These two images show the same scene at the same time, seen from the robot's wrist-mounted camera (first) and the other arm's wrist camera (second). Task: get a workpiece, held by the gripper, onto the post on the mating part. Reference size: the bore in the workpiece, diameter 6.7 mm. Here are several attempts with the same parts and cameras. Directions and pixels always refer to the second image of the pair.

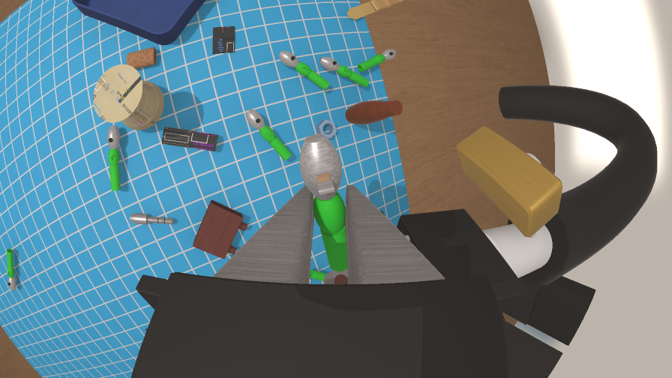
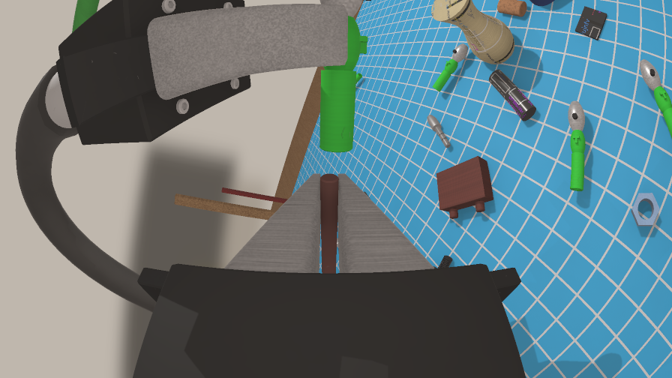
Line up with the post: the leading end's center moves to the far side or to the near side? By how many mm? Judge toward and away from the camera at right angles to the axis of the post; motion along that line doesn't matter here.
0 mm
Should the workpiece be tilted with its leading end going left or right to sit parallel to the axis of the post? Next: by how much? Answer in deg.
1.2° right
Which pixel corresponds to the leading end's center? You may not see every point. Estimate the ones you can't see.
x=336, y=148

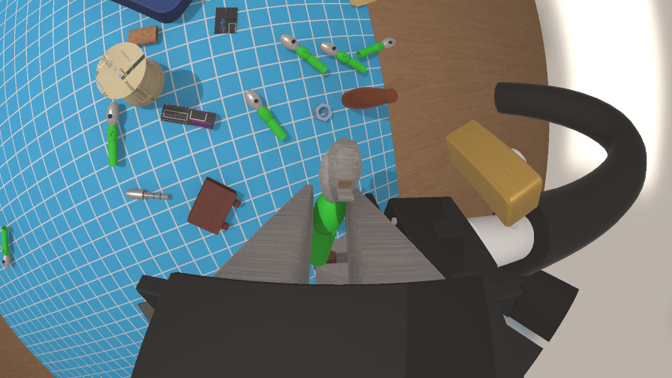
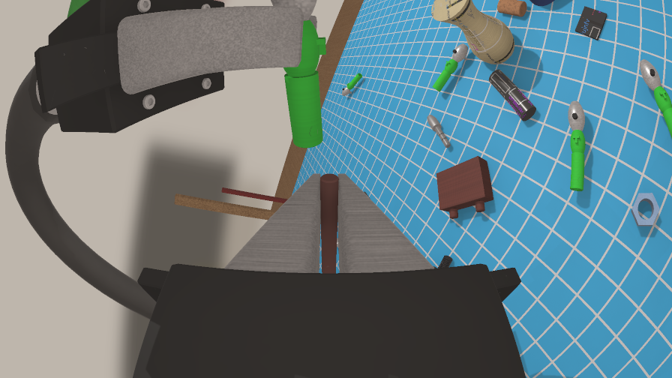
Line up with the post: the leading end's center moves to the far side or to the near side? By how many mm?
9 mm to the near side
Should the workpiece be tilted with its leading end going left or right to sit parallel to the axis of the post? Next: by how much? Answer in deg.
3.5° left
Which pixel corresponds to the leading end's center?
x=308, y=140

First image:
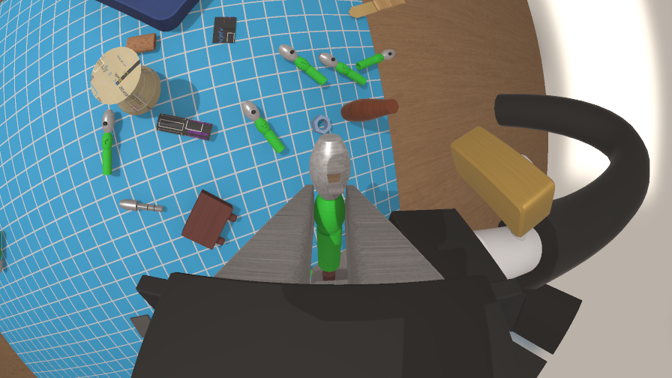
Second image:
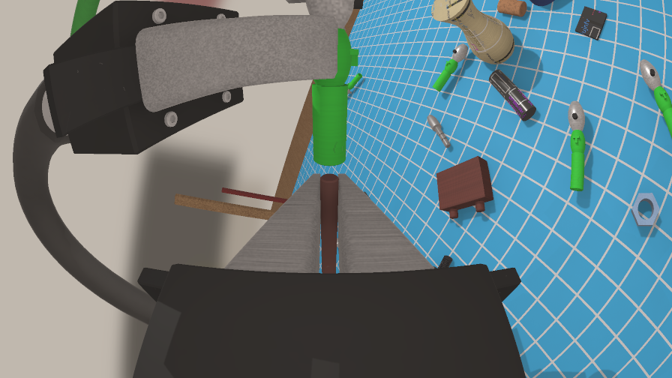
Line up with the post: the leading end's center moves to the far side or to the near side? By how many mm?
0 mm
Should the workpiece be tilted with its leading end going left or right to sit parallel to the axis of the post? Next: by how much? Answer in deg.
0.0°
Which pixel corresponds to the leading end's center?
x=329, y=159
